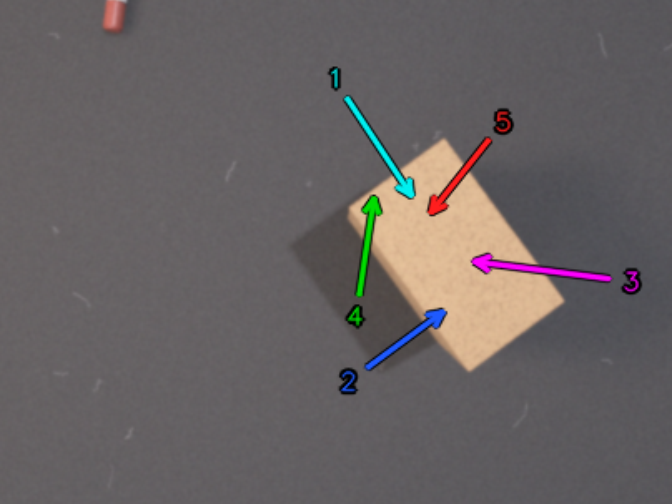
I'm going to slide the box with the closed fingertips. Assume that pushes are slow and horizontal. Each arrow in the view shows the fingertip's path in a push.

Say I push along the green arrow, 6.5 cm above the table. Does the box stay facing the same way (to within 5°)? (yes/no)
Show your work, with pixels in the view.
The push goes from (359, 294) to (373, 198).
In the view, it goes mostly up.
The center of mass is at (440, 254). Projected to the push's height, it's at (450, 254).
The push's line passes left of the center of mass.
Pushing up, left of the center of mass, turns it clockwise.
Answer: no
